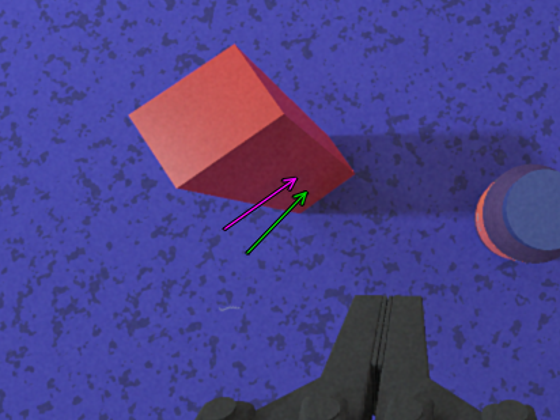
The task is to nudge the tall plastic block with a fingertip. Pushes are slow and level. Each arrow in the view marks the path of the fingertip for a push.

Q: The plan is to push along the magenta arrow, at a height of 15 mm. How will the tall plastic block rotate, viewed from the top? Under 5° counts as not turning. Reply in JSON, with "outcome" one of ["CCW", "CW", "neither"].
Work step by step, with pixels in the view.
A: The push goes from [224, 229] to [295, 178].
In the view, it goes mostly right.
The center of mass is at [276, 153]. Projected to the push's height, it's at [307, 170].
The push's line passes through the center of mass.
Pushing right, through the center of mass, slides it with almost no turn.
Answer: {"outcome": "neither"}
